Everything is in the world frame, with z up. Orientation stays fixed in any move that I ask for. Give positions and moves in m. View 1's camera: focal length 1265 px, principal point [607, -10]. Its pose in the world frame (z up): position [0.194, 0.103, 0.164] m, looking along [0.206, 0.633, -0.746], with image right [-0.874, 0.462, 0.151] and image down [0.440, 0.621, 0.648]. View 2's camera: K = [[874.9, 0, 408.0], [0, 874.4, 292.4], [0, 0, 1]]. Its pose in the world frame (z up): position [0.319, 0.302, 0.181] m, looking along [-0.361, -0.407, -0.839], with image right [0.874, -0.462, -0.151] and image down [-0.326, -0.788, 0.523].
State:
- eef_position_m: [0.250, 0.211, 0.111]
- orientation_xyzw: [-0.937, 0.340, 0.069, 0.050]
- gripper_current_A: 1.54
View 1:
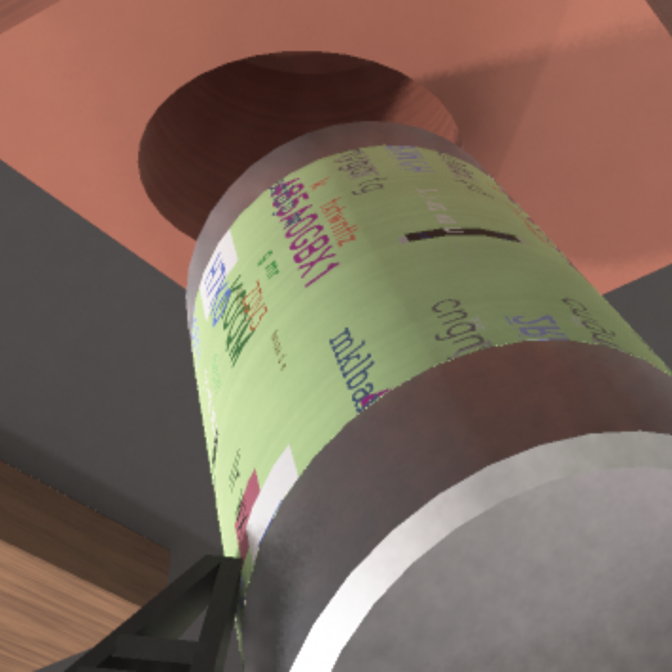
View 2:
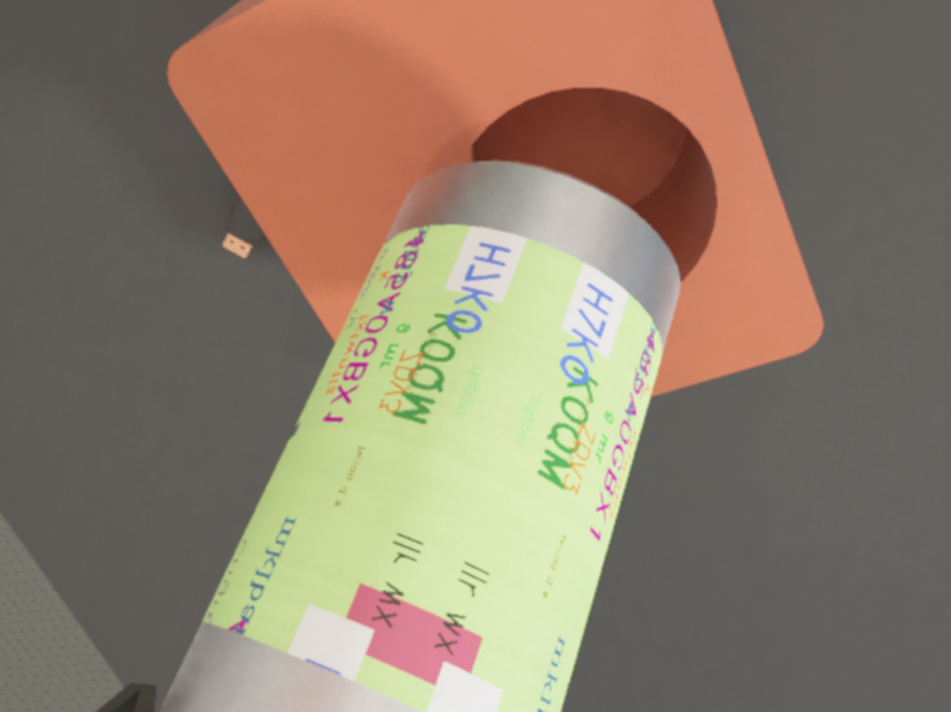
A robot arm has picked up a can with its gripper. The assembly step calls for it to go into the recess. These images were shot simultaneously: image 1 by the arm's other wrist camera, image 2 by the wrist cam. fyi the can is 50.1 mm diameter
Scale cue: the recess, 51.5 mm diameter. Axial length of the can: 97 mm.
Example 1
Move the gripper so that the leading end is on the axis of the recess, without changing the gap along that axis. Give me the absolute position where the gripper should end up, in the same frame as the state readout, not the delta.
[0.256, 0.205, 0.111]
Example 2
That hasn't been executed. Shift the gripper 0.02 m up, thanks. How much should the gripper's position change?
[0.000, 0.000, 0.020]
